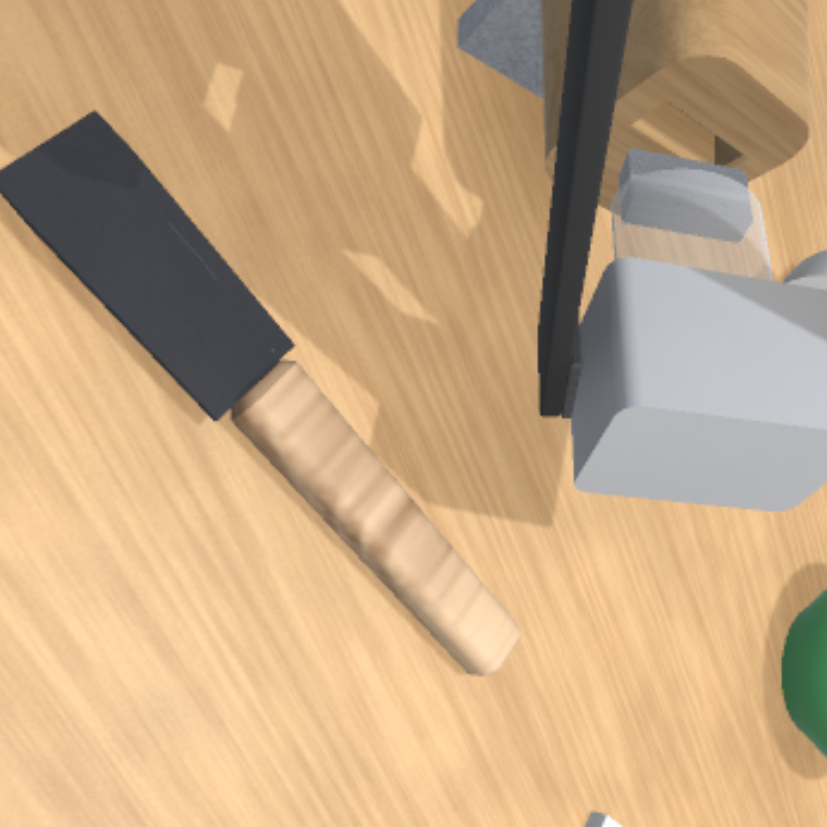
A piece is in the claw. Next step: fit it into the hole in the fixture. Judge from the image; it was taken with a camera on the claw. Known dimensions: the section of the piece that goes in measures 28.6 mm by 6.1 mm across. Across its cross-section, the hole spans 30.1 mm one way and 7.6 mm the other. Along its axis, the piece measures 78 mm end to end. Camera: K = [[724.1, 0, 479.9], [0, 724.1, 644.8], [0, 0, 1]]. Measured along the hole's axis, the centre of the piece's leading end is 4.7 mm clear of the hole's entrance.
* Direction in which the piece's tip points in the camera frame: [0.00, -0.95, 0.31]

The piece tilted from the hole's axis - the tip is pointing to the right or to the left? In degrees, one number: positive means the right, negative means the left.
-4

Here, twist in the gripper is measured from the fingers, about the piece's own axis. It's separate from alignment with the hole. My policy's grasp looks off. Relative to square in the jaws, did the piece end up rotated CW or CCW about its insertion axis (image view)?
CW

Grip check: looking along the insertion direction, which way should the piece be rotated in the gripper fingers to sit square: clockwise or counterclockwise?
Counterclockwise
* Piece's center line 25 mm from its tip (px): (691, 255)

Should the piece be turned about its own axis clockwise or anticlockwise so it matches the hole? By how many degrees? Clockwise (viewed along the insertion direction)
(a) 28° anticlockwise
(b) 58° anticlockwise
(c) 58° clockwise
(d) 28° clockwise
d

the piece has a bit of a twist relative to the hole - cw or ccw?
ccw
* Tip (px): (681, 170)
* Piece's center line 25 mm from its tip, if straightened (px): (683, 280)
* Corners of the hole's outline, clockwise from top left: (637, 124), (666, 104), (743, 159), (715, 175)
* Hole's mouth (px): (692, 142)
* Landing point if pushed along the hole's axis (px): (681, 149)
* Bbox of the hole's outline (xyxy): [637, 104, 743, 175]

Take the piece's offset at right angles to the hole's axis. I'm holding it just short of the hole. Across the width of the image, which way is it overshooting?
To the left.

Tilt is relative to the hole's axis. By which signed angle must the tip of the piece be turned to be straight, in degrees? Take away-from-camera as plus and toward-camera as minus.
-20°

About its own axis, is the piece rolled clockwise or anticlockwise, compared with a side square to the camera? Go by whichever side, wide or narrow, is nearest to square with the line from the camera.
Clockwise
